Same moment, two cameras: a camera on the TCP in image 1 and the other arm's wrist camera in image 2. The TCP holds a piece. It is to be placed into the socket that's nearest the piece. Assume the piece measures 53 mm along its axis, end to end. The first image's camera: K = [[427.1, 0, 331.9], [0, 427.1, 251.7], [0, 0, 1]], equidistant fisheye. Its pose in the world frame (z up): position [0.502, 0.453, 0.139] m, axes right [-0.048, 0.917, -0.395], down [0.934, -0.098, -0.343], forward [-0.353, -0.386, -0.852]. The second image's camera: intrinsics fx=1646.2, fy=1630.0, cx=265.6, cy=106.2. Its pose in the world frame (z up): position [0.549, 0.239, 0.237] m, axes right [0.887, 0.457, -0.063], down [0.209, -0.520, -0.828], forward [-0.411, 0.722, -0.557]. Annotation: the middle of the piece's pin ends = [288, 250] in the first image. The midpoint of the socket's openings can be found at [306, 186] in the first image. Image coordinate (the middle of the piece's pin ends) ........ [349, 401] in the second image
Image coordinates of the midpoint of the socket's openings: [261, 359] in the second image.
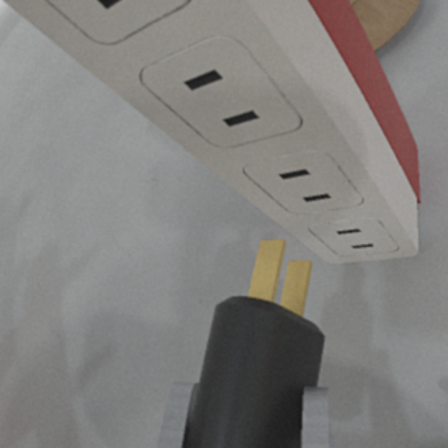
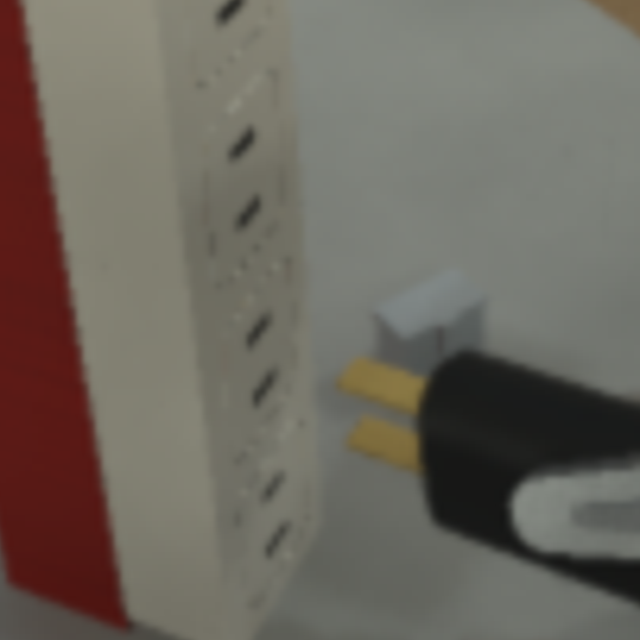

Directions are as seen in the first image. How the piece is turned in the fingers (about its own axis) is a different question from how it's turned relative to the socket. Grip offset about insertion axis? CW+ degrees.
-26°
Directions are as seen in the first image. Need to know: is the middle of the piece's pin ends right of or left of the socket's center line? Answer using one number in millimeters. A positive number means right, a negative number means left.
-3
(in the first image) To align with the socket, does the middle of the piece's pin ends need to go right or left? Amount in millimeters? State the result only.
3 mm right
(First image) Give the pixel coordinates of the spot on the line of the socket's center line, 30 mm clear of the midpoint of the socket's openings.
[296, 303]
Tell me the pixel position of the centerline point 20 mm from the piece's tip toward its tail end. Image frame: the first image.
[271, 332]
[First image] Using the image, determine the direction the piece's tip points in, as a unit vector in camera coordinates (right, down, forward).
[0.15, -0.92, 0.36]
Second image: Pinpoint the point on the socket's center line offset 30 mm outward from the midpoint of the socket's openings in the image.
[436, 412]
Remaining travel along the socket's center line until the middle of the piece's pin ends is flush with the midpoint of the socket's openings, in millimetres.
17 mm
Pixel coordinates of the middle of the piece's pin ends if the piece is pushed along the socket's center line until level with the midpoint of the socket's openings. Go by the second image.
[251, 371]
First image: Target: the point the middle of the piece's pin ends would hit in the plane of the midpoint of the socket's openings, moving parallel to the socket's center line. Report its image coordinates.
[294, 188]
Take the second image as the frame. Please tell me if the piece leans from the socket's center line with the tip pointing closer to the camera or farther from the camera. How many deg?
6 degrees farther
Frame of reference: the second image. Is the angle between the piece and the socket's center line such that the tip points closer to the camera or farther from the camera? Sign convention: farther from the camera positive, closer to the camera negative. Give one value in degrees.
6
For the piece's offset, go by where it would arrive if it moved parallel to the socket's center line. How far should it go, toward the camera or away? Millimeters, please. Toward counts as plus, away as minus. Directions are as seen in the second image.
-2 mm
